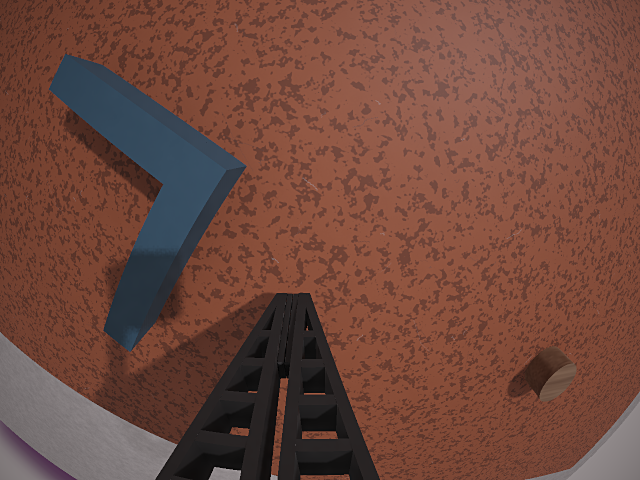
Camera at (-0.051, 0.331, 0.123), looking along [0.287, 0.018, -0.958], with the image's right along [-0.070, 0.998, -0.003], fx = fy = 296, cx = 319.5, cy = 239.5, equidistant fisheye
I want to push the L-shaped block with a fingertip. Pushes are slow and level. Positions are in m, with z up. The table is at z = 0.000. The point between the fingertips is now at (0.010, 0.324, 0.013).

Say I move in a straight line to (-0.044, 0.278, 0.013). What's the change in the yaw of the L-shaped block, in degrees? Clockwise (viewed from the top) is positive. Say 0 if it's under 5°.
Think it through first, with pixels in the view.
The push goes from (293, 300) to (186, 167).
In the view, it goes mostly up.
The center of mass is at (142, 191).
The push's line passes right of the center of mass.
Pushing up, right of the center of mass, turns it counterclockwise.
Answer: -16
